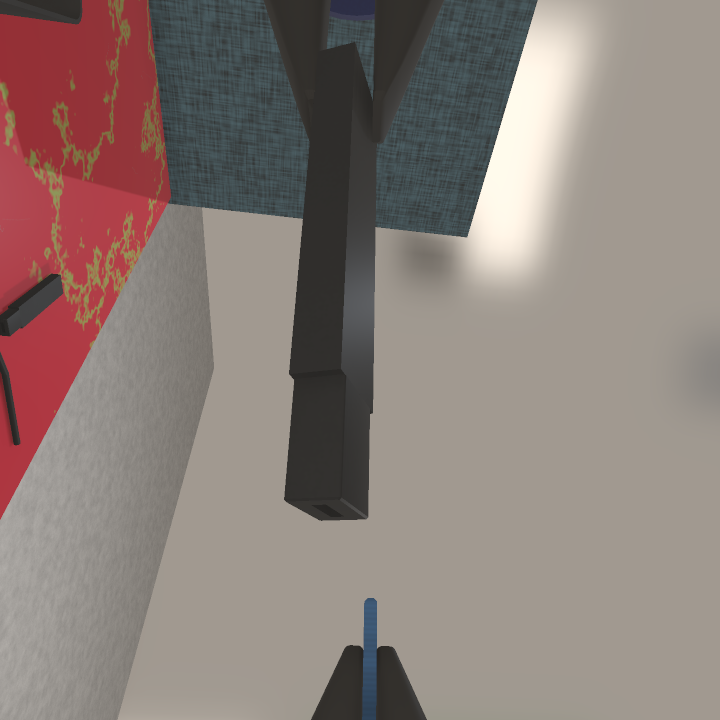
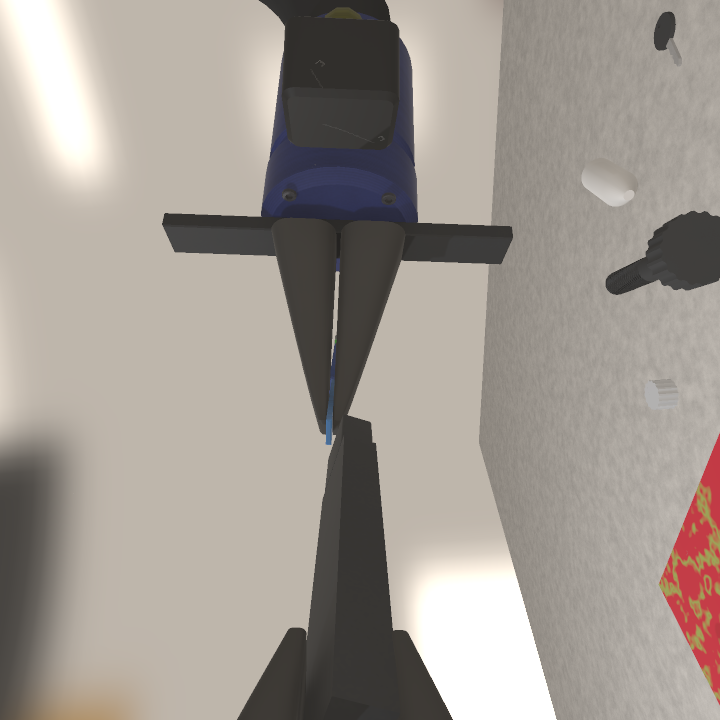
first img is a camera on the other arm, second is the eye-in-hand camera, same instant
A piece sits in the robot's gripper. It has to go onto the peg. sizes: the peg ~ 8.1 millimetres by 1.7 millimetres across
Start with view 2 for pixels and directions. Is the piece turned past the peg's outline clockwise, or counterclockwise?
clockwise
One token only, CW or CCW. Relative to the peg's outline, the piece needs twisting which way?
CCW
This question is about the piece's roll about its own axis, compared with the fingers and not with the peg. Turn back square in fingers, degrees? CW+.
-16°
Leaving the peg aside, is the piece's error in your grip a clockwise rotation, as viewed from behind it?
Yes
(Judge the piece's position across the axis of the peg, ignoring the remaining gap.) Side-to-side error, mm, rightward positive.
6.1 mm
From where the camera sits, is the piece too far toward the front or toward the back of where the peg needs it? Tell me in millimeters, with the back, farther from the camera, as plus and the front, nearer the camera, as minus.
-2.7 mm
